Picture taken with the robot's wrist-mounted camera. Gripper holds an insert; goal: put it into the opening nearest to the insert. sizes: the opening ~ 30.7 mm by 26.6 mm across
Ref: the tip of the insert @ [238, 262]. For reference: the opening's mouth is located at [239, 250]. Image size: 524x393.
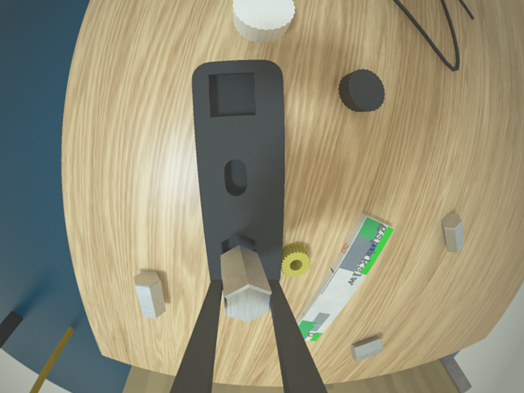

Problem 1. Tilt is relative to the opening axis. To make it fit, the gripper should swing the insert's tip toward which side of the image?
Right
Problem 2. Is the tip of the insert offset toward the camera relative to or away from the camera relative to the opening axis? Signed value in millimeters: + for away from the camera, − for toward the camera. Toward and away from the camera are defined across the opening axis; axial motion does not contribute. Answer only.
-4
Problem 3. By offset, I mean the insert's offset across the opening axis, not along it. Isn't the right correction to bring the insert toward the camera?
No
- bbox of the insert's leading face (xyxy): [222, 246, 255, 276]
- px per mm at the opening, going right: 1.3
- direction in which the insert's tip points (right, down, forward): [-0.12, -0.37, 0.92]
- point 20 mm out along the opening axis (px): [239, 264]
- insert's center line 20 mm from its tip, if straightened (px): [238, 279]
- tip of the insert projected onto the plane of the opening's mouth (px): [238, 246]
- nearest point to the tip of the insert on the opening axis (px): [239, 267]
